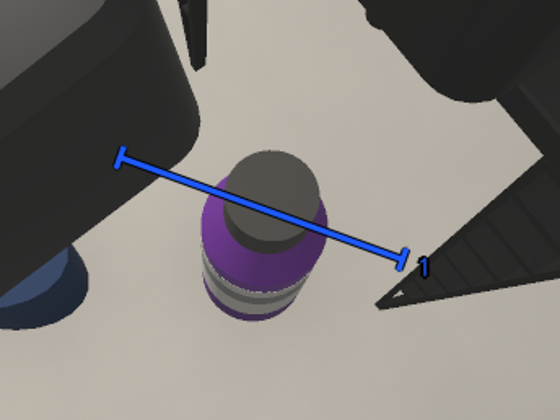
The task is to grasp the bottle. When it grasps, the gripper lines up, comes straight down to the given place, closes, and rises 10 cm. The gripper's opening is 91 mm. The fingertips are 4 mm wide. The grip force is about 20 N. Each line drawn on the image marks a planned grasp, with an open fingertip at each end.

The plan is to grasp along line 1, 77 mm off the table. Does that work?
Yes.
